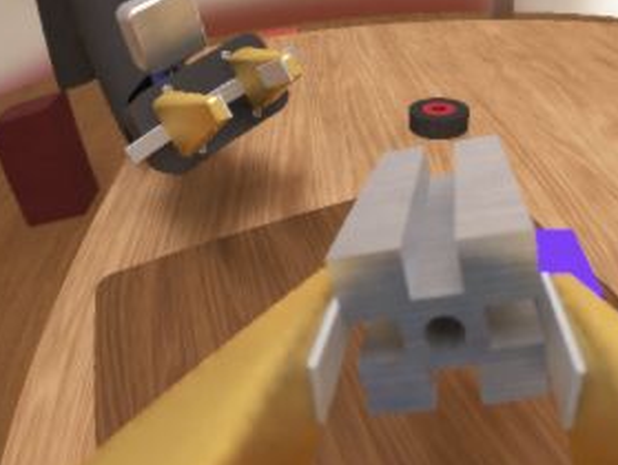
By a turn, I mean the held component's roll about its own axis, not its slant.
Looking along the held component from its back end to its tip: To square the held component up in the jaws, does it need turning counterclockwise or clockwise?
Clockwise
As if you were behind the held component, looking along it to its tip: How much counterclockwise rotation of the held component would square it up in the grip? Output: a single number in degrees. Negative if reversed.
-10.8
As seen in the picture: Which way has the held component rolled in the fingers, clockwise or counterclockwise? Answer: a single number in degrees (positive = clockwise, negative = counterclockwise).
-10.8
